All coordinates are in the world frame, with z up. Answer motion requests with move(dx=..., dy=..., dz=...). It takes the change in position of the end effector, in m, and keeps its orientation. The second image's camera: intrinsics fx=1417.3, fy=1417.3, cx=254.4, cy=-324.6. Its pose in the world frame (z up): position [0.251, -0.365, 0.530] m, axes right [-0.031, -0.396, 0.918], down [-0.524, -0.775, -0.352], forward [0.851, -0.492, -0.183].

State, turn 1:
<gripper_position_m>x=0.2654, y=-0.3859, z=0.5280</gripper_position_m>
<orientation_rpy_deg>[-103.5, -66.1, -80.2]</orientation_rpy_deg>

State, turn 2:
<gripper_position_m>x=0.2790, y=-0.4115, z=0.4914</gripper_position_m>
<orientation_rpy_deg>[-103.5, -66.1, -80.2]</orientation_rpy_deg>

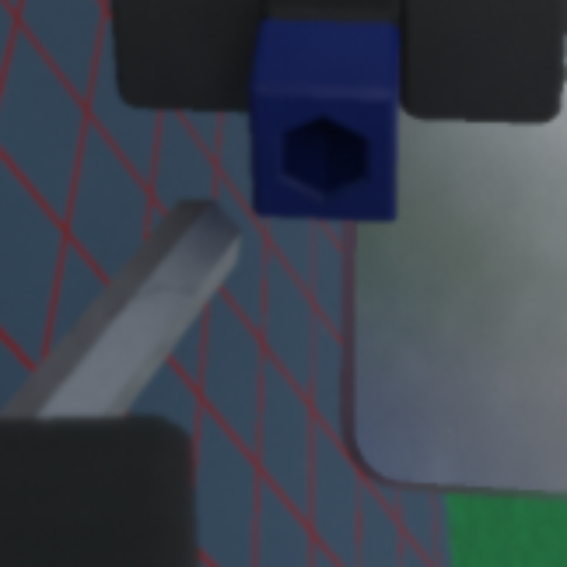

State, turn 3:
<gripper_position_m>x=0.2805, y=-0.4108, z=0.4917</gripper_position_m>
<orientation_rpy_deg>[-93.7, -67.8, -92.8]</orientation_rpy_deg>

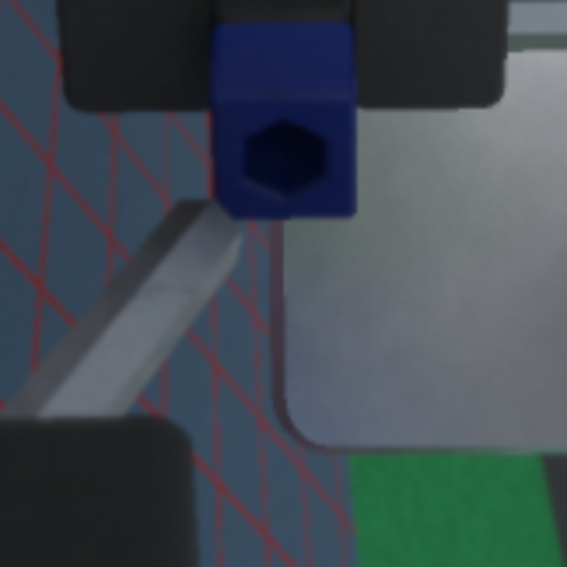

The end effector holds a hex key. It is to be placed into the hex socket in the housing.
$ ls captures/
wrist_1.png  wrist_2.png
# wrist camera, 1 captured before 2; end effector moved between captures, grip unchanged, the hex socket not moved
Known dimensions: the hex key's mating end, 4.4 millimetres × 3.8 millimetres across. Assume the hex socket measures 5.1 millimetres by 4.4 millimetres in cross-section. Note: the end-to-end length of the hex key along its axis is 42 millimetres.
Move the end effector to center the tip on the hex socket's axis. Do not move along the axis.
move(dx=0.0005, dy=0.0018, dz=0.0051)
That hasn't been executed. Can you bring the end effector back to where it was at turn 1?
move(dx=-0.0151, dy=0.0249, dz=0.0363)
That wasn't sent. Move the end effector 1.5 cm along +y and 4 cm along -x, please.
move(dx=-0.0400, dy=0.0150, dz=0.0000)
